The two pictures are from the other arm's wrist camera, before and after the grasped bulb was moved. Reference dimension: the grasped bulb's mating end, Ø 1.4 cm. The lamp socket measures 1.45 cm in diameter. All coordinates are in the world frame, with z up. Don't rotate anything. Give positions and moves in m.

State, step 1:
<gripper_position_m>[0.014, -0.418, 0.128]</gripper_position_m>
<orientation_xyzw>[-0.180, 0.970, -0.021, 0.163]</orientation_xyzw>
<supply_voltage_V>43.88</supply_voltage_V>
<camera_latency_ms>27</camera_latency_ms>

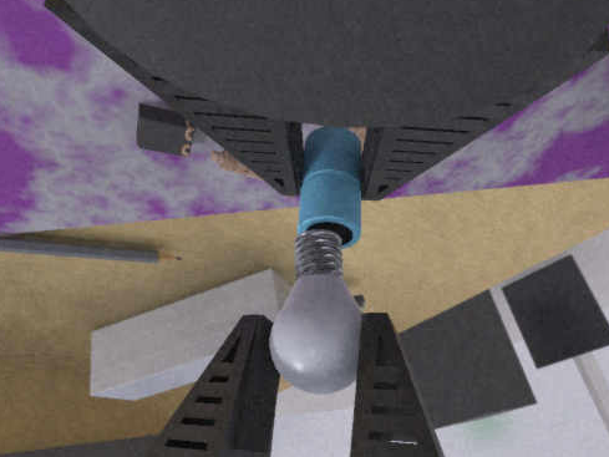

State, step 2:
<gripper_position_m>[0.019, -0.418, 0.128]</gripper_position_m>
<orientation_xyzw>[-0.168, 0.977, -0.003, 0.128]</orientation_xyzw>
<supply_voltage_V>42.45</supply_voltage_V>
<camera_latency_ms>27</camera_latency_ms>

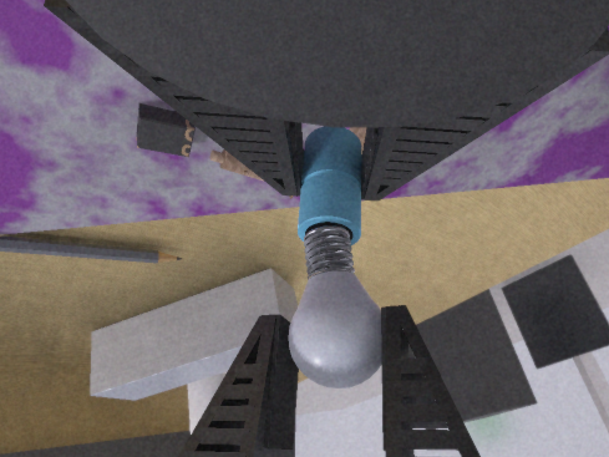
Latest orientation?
[-0.168, 0.977, -0.003, 0.128]

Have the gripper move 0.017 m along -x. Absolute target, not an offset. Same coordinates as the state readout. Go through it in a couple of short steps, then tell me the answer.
Now at [0.019, -0.418, 0.128]
Move by [-0.017, 0.000, 0.000]
x: 0.019 - 0.017 = 0.002
y: -0.418 + 0.000 = -0.418
z: 0.128 + 0.000 = 0.128
Answer: [0.002, -0.418, 0.128]

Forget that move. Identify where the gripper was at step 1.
[0.014, -0.418, 0.128]
